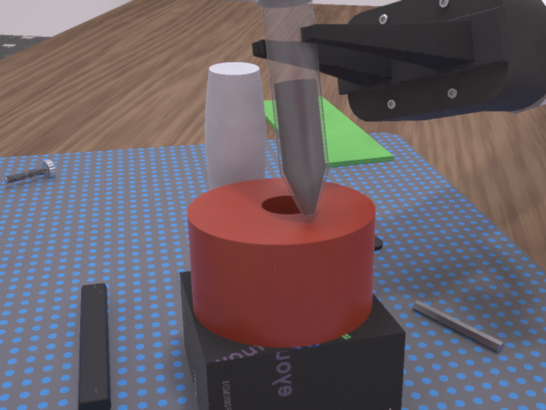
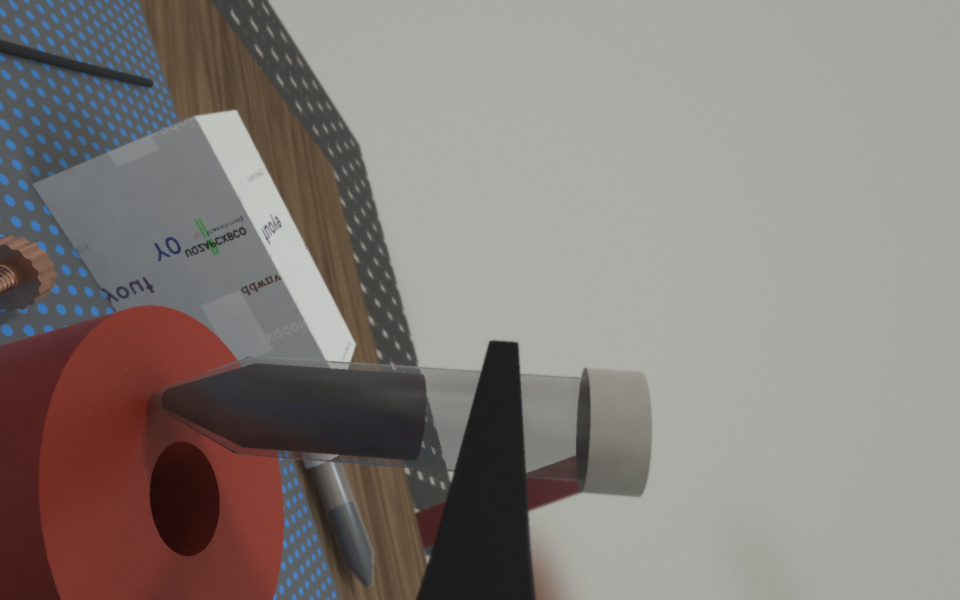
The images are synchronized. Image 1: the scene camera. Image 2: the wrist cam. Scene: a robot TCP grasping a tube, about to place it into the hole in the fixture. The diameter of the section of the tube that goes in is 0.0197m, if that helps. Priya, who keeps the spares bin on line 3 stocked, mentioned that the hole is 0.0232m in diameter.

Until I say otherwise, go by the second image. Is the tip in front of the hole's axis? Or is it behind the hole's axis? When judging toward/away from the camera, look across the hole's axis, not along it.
in front
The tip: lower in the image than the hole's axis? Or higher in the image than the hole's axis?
higher
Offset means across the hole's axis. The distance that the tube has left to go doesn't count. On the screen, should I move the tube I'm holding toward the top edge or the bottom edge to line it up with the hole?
bottom
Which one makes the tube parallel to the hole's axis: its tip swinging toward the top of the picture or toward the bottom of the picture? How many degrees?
18.7 deg down
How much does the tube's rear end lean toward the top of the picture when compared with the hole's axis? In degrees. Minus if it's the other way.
-18.7
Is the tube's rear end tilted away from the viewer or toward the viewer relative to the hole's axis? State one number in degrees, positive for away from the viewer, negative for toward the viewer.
+2.1
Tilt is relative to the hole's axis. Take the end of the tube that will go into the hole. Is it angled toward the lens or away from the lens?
Toward the lens
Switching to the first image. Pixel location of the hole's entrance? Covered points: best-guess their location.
x=288, y=204
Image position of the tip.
x=309, y=216
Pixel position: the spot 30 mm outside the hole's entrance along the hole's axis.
x=287, y=135
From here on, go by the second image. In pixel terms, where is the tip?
x=163, y=398
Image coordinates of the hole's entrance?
x=187, y=497
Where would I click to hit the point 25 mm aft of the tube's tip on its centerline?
x=283, y=407
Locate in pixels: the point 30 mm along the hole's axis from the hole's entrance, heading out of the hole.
x=323, y=461
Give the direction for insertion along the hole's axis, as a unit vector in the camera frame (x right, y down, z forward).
[-0.96, 0.27, 0.07]
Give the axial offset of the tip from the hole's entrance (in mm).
2
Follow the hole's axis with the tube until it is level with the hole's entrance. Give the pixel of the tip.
x=154, y=401
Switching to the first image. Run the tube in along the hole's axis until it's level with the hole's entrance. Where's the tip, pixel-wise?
x=309, y=221
